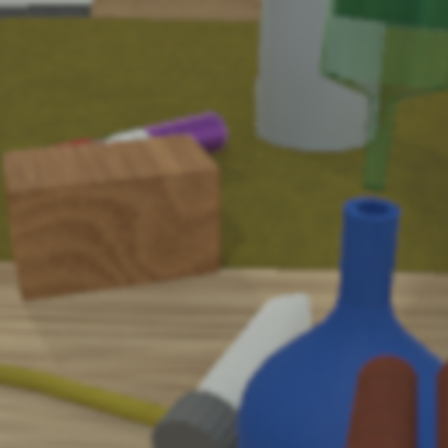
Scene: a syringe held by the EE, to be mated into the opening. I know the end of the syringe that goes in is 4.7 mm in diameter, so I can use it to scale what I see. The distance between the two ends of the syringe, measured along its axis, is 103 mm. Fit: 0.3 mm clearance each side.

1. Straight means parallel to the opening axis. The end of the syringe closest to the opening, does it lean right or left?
It leans left.
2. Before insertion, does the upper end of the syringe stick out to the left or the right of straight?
right
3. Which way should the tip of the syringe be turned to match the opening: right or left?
Right
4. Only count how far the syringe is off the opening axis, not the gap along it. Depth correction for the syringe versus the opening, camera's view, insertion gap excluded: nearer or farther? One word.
nearer
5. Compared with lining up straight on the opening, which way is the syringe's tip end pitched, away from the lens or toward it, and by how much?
Toward the lens, 11°
